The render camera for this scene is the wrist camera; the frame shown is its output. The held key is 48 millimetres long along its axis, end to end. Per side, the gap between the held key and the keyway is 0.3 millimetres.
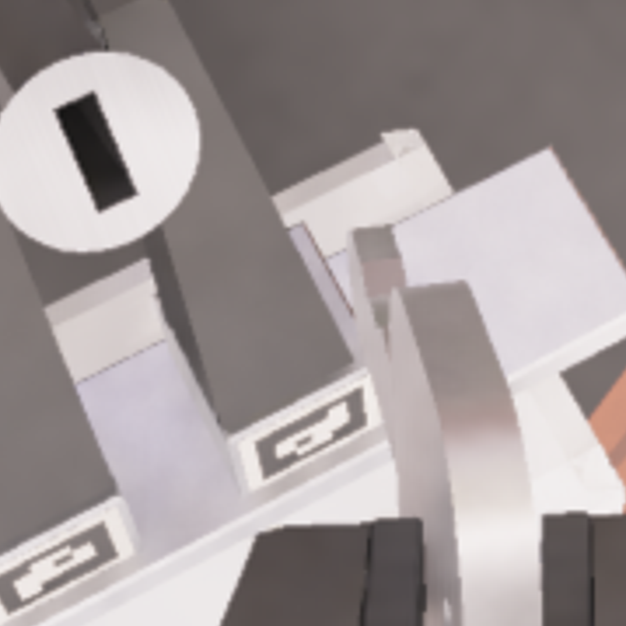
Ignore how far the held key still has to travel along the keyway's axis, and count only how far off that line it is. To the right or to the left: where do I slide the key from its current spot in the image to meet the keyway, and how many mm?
To the left, 12.4 mm
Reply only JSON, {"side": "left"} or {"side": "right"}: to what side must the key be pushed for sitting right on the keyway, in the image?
{"side": "left"}
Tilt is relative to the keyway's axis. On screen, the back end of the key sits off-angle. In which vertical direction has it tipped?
Down
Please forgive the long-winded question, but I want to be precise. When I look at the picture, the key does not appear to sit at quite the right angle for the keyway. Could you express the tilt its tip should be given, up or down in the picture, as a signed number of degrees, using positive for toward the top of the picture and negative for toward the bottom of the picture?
-2°
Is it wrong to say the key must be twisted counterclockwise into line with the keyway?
No
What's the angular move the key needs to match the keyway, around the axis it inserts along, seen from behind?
17 degrees counterclockwise
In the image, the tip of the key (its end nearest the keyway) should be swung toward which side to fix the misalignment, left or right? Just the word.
left
